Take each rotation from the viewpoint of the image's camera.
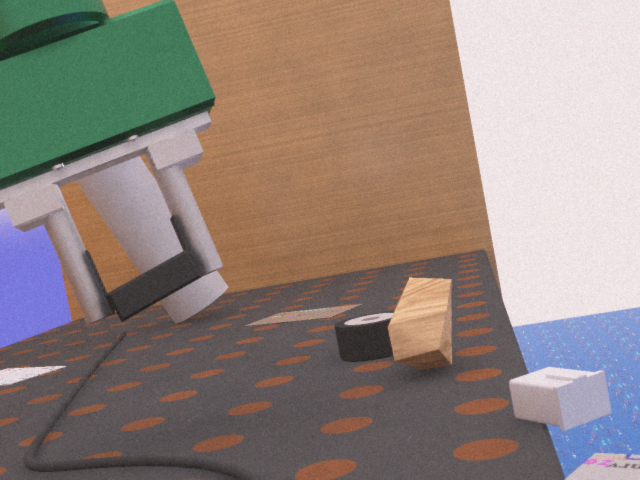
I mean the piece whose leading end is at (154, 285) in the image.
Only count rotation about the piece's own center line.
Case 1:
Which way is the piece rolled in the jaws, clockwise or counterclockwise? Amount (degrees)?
Counterclockwise, 6°
